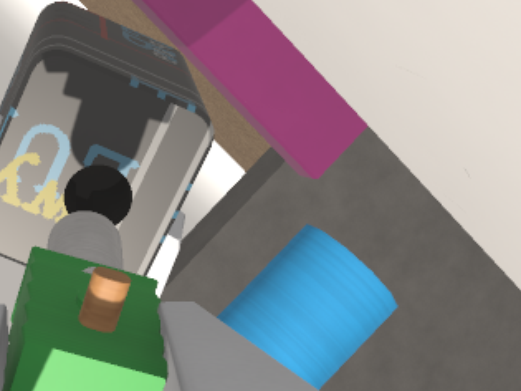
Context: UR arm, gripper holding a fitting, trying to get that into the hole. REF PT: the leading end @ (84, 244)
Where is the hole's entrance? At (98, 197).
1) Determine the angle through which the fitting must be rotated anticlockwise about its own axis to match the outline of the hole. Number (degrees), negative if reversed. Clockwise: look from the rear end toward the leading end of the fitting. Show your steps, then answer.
Across its leading end, its midline runs from (51, 235) to (117, 253)
Matched to the hole, that would run from (52, 231) to (116, 257)
So it's rolled about 8° anticlockwise
Answer: -8

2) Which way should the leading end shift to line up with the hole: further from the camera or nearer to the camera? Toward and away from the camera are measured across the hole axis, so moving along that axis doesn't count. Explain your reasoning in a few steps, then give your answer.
Leading end at (84, 244), hole at (98, 197)
Gap along the axis ≈ 18.6 mm
Pushed straight in, it lands at (84, 201)
Its miss has a component of 3.8 px further from the camera
Scale that way ≈ 5.97 px/mm
Offset = 3.8 / 5.97 = 0.6 mm
Answer: Nearer
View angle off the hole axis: 19°
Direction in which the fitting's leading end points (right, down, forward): [0.03, -0.34, 0.94]
